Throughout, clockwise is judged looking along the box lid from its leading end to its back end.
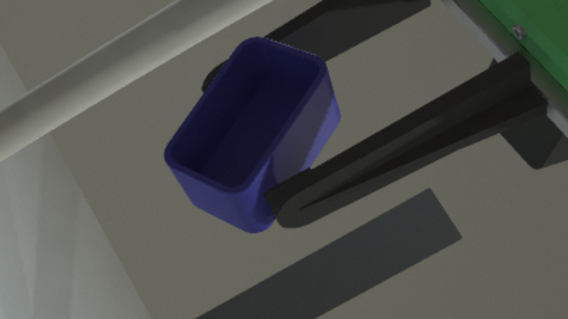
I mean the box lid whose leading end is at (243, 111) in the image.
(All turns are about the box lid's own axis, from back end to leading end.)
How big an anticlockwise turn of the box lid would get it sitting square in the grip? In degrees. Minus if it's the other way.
-31
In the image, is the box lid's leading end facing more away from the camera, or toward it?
Toward
